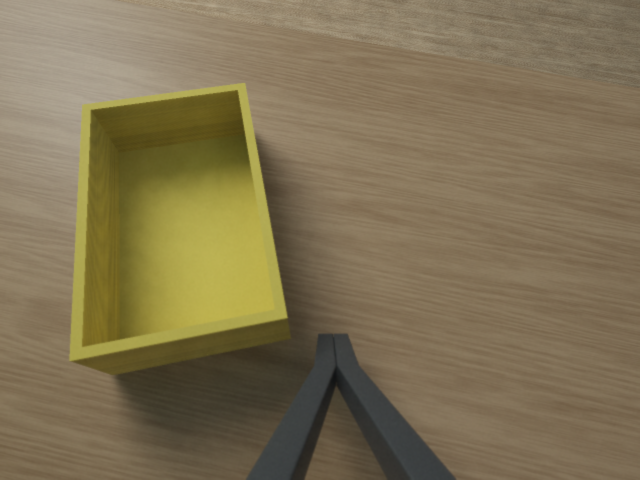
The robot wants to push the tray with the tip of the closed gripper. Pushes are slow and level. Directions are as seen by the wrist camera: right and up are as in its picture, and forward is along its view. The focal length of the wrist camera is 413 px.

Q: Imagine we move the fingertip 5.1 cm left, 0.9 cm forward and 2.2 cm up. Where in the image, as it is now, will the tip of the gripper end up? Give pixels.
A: (218, 289)

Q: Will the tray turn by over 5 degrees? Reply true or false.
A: true

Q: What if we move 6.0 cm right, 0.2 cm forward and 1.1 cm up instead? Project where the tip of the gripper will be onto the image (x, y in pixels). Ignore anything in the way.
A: (473, 316)
